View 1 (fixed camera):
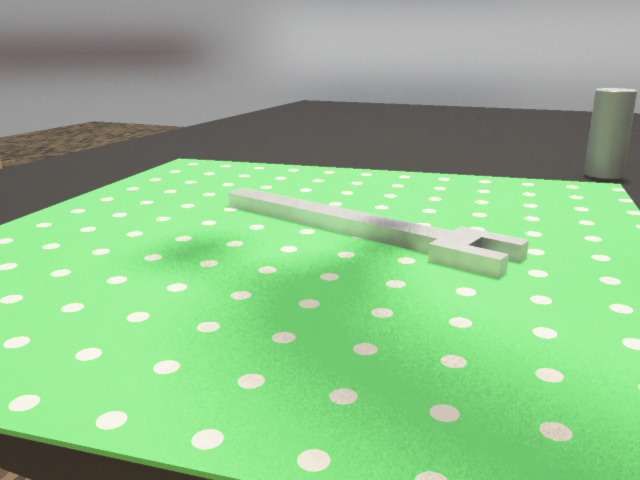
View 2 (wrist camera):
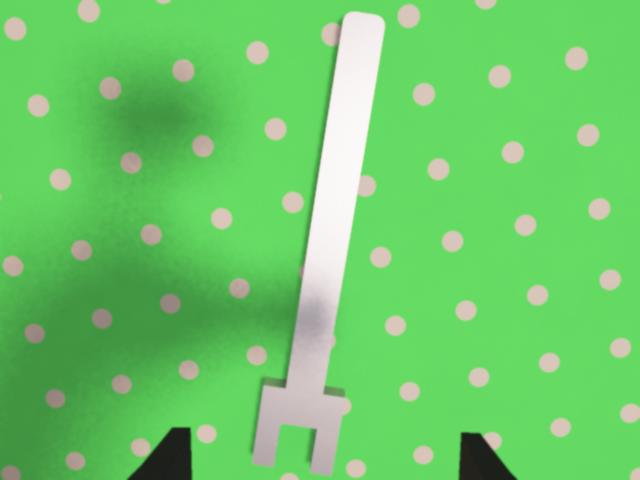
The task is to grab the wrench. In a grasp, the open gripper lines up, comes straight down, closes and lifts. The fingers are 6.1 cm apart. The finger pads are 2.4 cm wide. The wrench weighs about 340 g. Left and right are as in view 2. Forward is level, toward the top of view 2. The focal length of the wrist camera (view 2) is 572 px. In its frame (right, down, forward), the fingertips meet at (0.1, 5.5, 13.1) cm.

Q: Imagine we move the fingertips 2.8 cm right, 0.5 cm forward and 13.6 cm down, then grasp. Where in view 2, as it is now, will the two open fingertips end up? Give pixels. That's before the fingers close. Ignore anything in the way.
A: (321, 299) and (453, 301)

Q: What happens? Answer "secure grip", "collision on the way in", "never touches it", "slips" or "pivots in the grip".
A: collision on the way in

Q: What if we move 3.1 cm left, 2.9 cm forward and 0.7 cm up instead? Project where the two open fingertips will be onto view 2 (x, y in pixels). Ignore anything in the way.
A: (32, 366) and (321, 370)

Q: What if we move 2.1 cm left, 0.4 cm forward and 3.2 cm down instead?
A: (142, 397) and (357, 401)

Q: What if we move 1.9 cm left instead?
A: (109, 474) and (374, 479)

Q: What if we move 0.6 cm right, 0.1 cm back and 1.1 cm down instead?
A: (226, 453) and (472, 458)
